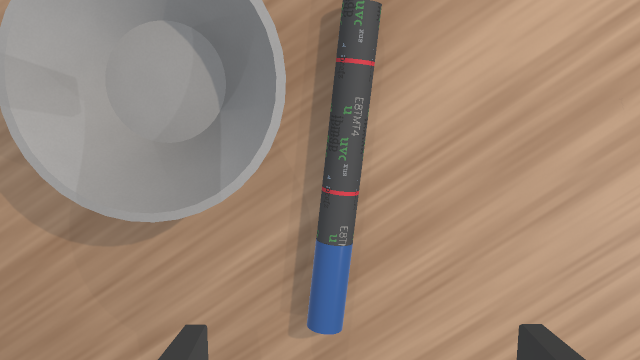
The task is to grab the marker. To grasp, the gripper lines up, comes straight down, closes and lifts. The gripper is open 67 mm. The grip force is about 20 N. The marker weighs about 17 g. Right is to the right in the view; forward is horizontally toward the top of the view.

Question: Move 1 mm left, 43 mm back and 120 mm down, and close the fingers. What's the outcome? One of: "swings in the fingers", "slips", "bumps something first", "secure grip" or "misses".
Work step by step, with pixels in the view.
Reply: Open fingertips: (263, 305) and (410, 305)
Their height above the table: 3 mm
Way in: clear.
The fingers overlap it by 14 mm from their tips.
Width at the pads: 16 mm
Once gripped, the pads press on it head-on.
Weight: about 17 g
Center of mass: (342, 173), 62 mm horizontally from the middle of where it's gripped
The pads can hold that.
Answer: secure grip
